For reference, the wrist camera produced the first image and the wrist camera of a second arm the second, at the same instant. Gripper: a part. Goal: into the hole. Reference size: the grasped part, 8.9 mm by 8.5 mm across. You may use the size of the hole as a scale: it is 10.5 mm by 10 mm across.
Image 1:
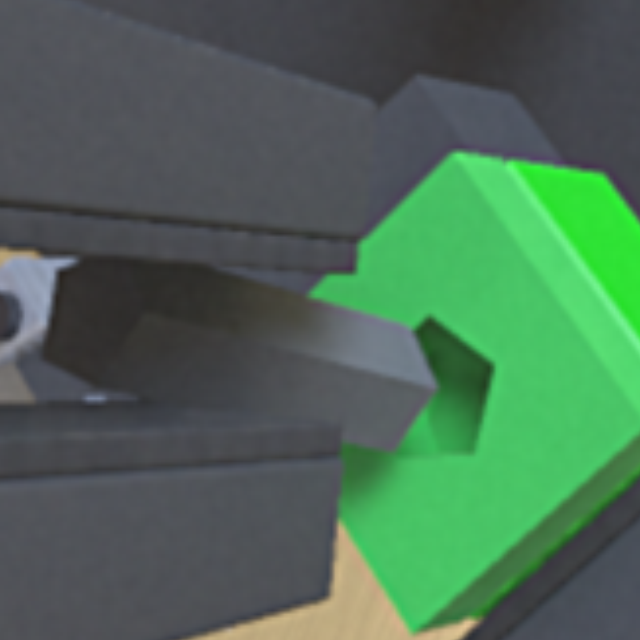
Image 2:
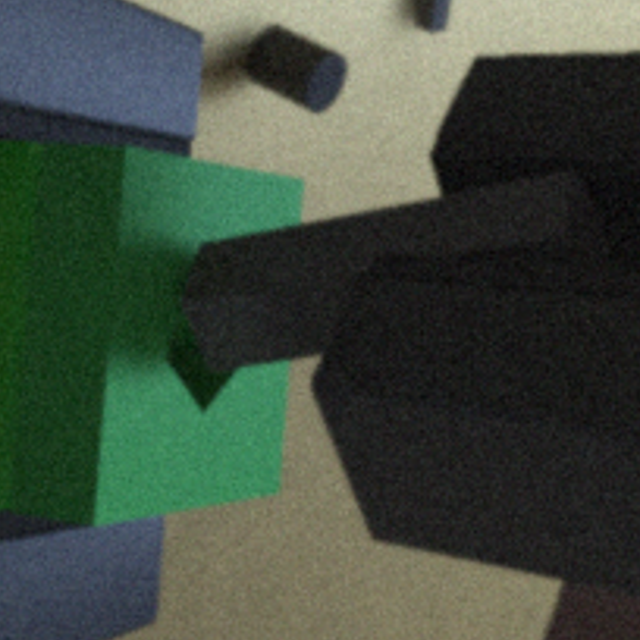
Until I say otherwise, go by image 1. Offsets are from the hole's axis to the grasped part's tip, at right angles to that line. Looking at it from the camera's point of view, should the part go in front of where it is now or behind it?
front

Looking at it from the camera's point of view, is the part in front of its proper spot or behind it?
behind

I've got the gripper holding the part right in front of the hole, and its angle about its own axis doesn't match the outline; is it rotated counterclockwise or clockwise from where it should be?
It's rotated 21° clockwise from where it should be.

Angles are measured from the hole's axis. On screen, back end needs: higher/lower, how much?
Lower, 11°

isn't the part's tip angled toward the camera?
yes

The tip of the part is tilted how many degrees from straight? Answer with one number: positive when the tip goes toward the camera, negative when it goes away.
+7°
